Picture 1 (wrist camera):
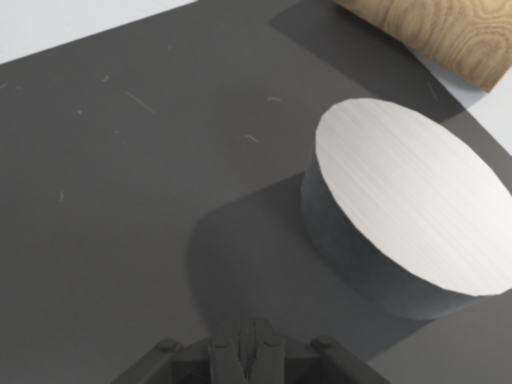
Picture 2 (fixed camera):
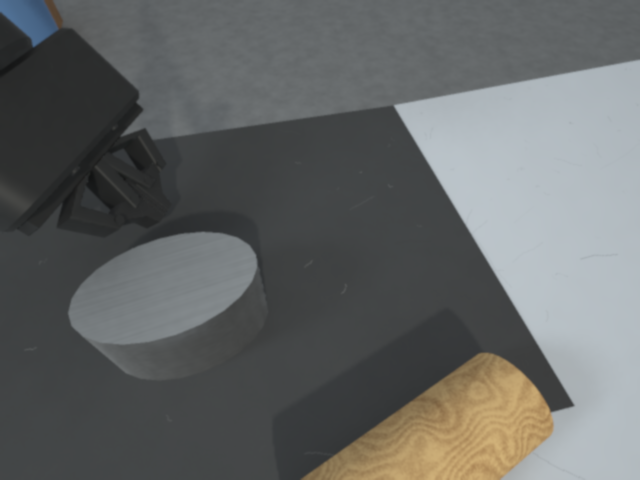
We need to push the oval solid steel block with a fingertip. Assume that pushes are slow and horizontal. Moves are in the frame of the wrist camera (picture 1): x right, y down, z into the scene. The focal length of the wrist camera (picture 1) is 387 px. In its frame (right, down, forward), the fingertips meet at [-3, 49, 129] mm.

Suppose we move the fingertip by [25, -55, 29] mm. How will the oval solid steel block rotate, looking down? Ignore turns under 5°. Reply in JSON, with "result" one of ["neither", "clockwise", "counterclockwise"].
{"result": "clockwise"}
